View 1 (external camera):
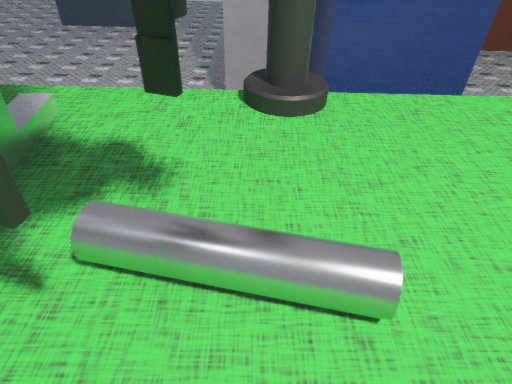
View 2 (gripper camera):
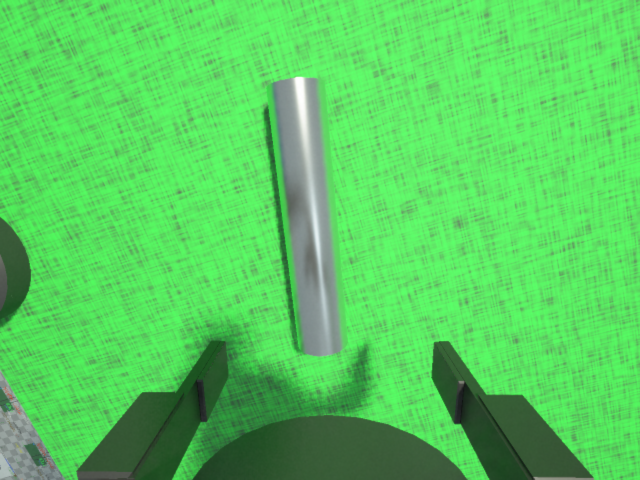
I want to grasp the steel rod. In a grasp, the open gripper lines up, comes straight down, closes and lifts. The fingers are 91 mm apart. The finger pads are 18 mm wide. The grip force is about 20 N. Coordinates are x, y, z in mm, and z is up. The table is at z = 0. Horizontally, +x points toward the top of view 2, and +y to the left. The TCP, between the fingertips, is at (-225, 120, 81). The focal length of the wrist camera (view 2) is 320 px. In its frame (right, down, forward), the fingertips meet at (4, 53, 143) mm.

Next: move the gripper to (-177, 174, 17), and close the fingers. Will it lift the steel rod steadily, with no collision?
No
